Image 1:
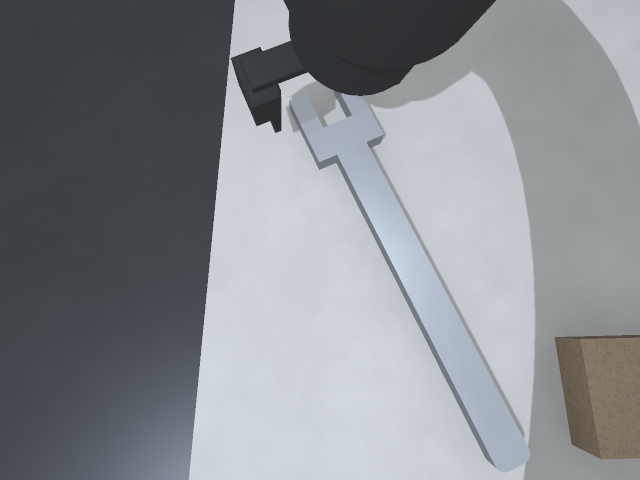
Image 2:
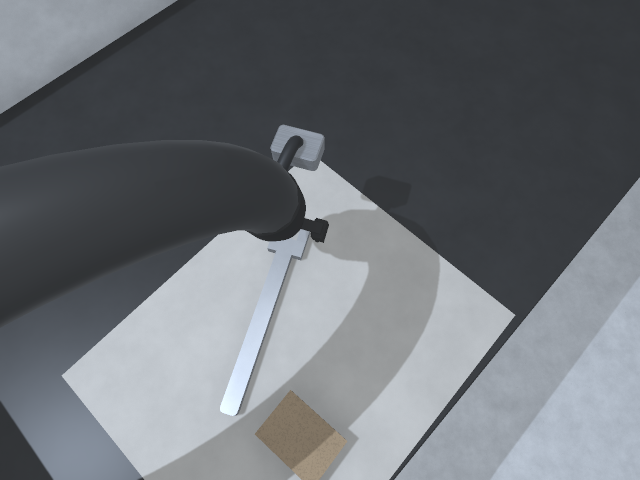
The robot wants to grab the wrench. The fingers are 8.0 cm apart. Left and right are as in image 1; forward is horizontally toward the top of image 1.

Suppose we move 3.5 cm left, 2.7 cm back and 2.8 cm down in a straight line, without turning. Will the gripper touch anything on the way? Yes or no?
Yes
